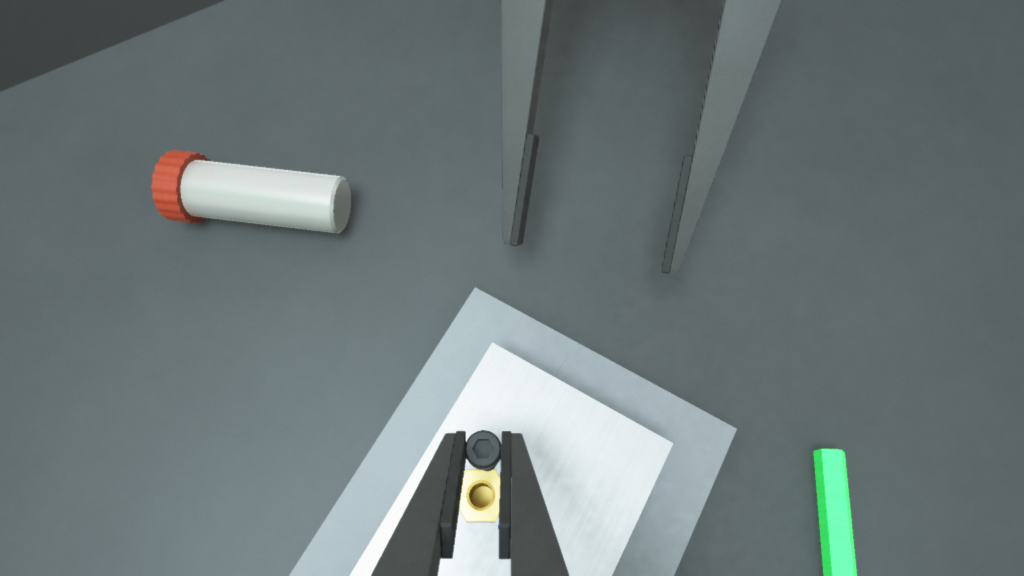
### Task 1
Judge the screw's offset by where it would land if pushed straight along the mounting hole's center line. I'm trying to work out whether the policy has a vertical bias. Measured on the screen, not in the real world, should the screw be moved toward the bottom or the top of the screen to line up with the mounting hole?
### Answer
Bottom

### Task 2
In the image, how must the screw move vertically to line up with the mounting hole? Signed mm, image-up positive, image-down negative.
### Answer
-9.3 mm

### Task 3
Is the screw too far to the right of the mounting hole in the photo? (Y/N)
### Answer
Y

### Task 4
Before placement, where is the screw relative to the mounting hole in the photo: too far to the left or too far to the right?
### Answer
It's too far to the right.

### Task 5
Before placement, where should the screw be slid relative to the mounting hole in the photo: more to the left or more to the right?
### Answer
It should be slid more to the left.
